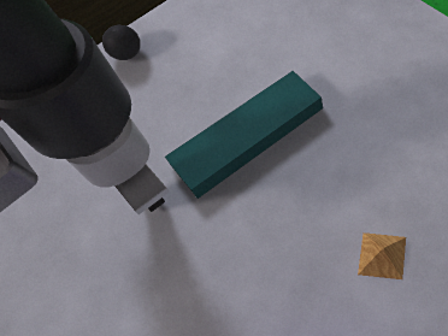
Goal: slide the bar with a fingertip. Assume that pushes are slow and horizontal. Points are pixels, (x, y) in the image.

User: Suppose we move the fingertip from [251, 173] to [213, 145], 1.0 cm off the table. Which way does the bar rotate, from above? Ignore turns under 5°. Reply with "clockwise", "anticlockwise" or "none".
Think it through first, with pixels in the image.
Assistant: In the image, it goes mostly left.
The center of mass is at [247, 131].
The push's line passes below the center of mass.
Pushing left, below the center of mass, turns it clockwise.
Answer: clockwise
